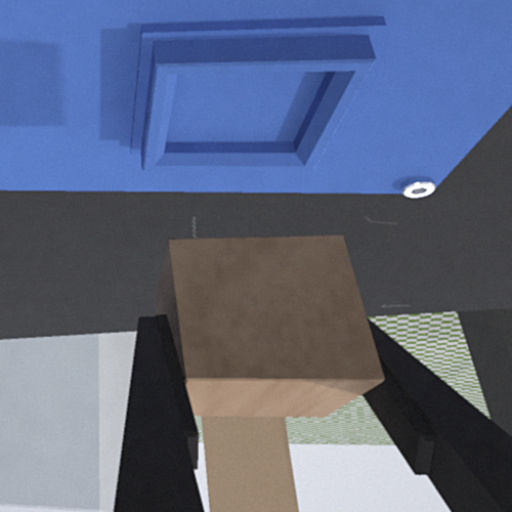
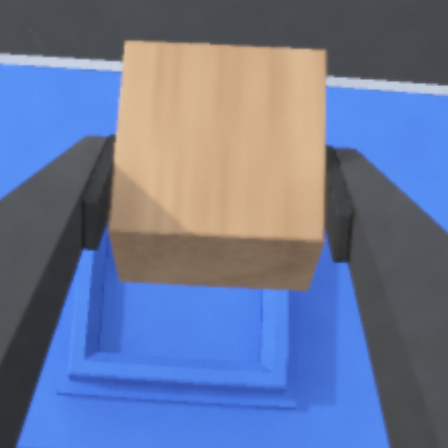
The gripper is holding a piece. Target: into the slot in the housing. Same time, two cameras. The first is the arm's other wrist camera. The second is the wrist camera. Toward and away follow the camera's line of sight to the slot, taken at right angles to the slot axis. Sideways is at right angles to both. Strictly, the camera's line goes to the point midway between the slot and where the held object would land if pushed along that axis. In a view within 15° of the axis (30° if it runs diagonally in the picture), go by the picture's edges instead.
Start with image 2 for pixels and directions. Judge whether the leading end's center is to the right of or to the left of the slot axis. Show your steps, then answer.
Leading end at [218, 199], slot at [184, 276]
Gap along the axis ≈ 27.1 mm
Pushed straight in, it lands at [206, 259]
Its miss has a component of 19.6 px right
Scale that way ≈ 6.33 px/mm
Offset = 19.6 / 6.33 = 3.1 mm
=> right

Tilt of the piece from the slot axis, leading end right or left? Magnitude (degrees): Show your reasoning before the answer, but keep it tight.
Leading end at [218, 199]
20 mm back along its center line: [221, 139]
If it were straight, that would be at [229, 140]
The difference has a component of 8.2 px left
At about 8.42 px/mm, that's 8.2 / 8.42 = 1.0 mm
Its rear end leans asin(1.0 / 20) = 3° that way, so its leading end points right
=> right, 3 degrees

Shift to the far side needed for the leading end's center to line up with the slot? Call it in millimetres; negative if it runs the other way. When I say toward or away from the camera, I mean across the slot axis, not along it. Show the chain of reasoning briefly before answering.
Image 2: leading end at [218, 199], slot at [184, 276]
Image 1: leading end at [238, 268], slot at [242, 124]
Let g be the gap along the axis, d the offset away from image 2's camera, and s the offset to the right in image 2
s ≈ 3.1 mm
In image 2 it looks 10.9 mm out along the axis: 0.29 g + 0.96 d - 0.03 s = 10.9
In image 1 it looks 23.5 mm out along the axis: 0.83 g + 0.53 d - 0.2 s = 23.5
Solving: g = 26.9 mm, d = 3.3 mm
=> -3.3

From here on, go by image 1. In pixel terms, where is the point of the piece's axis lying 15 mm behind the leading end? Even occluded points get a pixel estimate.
[255, 360]

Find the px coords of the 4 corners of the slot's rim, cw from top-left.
[178, 81], [339, 78], [297, 161], [164, 161]

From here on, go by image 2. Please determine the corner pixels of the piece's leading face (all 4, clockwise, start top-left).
[133, 112], [310, 120], [307, 291], [119, 282]

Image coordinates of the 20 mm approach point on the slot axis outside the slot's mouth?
[189, 235]

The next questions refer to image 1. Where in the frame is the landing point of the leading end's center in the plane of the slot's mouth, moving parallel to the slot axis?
[220, 133]
